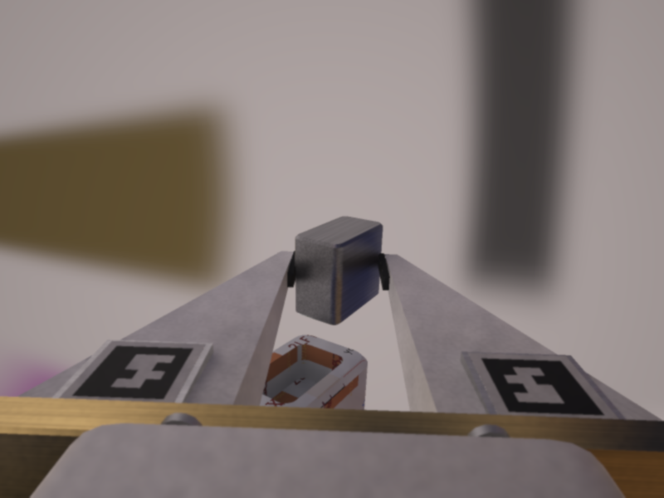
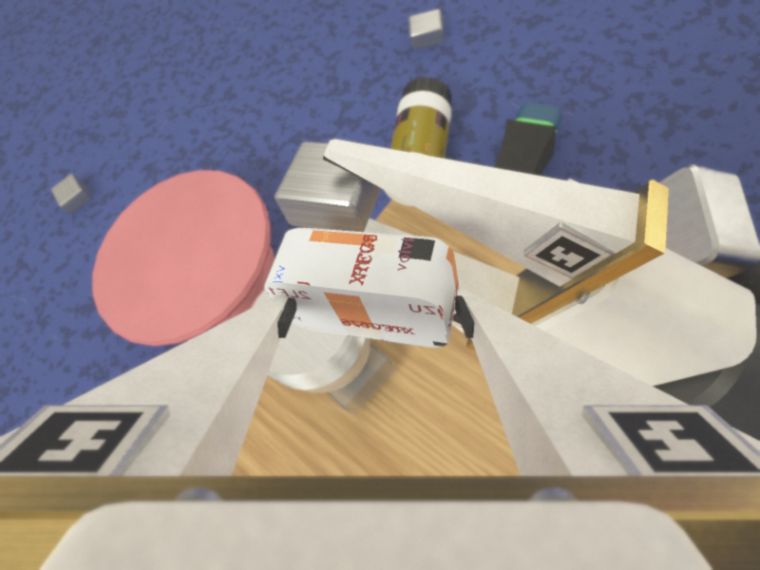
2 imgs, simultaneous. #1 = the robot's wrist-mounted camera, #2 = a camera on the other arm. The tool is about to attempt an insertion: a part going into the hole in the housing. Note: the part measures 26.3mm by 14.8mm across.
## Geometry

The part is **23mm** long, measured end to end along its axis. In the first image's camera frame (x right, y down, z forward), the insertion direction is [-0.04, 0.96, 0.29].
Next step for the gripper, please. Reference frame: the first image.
Tilt the part's back end 3° to the far side, pivoting on its leading end. Shift the part 11.3 mm left and 15.6 mm to the near side. Then push it straight in.
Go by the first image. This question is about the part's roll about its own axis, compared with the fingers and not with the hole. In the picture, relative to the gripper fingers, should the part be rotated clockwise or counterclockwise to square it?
It should be rotated counterclockwise.
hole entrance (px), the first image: [296, 370]
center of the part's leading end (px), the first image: [339, 303]
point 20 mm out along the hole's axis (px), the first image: [297, 301]
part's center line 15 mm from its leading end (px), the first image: [340, 255]
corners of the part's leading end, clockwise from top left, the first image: [295, 313], [341, 283], [378, 293], [335, 326]
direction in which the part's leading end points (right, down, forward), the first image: [-0.02, 0.94, 0.34]
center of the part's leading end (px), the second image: [318, 216]
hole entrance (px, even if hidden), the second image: [367, 257]
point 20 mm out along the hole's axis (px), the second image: [384, 200]
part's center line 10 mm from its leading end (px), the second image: [330, 190]
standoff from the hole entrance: 13.4 mm
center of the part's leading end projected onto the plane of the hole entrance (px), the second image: [304, 253]
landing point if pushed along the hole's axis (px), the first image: [336, 343]
